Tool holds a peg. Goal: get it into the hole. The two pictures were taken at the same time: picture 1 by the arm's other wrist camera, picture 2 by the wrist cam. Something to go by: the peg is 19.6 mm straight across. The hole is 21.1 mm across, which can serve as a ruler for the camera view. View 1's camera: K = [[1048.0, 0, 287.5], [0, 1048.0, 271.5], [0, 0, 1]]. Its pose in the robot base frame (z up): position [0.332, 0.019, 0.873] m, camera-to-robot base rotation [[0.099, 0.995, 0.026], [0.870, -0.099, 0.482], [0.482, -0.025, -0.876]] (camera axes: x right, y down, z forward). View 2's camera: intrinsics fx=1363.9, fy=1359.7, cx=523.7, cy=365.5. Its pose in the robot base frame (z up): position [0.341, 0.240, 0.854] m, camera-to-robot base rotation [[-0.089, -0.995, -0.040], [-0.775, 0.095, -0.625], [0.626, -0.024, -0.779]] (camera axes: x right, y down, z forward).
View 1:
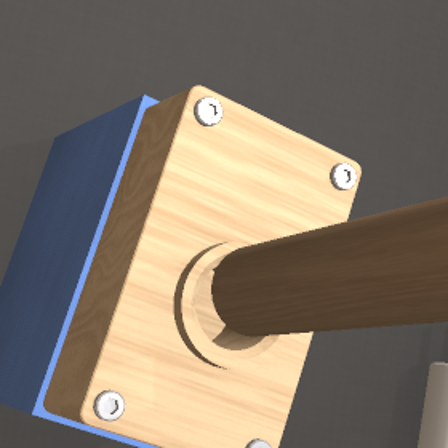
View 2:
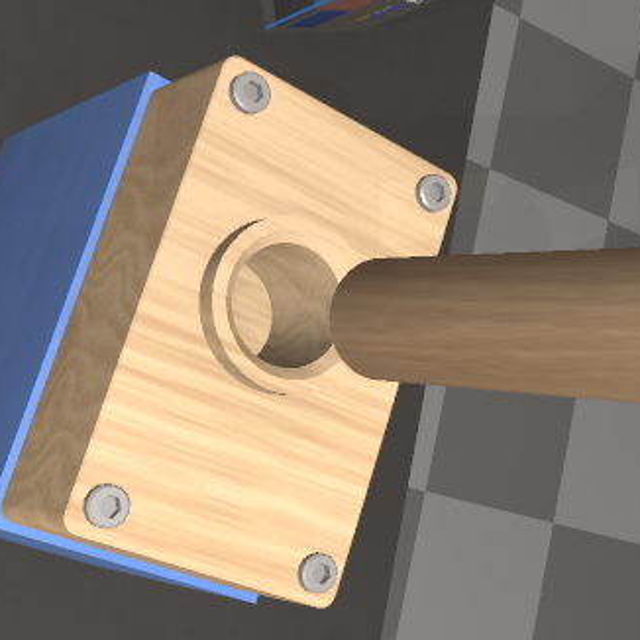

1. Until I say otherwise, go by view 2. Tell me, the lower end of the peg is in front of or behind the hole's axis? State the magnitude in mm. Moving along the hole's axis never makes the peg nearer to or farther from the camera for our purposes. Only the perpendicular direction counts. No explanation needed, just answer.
5 mm behind
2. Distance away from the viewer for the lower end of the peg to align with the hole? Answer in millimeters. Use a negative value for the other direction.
-5
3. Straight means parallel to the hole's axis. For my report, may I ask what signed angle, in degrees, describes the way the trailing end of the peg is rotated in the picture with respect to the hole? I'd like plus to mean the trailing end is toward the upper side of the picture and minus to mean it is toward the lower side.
-3.6°
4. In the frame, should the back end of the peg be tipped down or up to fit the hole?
up
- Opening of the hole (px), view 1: (240, 305)
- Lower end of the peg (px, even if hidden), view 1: (248, 292)
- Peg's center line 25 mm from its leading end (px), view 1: (304, 282)
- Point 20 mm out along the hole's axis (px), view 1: (281, 305)
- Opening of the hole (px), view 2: (295, 304)
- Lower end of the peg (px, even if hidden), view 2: (375, 319)
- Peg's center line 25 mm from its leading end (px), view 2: (468, 321)
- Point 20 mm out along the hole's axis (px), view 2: (358, 297)
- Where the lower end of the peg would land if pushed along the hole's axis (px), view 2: (325, 323)
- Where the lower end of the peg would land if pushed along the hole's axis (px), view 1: (218, 292)
